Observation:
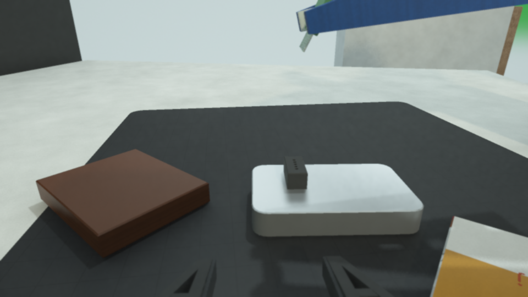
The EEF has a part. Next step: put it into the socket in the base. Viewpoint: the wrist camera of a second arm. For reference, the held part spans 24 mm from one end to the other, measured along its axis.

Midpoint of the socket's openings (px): (295, 164)
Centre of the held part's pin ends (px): (301, 49)
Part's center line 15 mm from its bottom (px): (319, 13)
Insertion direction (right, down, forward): [0.00, 0.92, 0.38]
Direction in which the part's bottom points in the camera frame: [-0.42, 0.81, 0.41]
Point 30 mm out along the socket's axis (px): (297, 103)
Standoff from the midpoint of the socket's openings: 54 mm
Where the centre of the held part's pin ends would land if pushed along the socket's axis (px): (296, 168)
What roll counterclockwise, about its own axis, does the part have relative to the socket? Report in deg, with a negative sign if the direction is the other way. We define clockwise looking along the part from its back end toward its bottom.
+1
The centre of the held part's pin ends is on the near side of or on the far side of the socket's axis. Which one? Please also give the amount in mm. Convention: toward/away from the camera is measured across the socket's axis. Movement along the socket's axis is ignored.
Near side, 5 mm
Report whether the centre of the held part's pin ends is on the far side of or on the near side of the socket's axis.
Near side
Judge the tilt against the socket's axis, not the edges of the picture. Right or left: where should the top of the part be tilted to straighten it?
left
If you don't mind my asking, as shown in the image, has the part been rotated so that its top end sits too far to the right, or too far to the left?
Its top end sits 25° too far to the right.
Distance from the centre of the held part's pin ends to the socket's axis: 5 mm
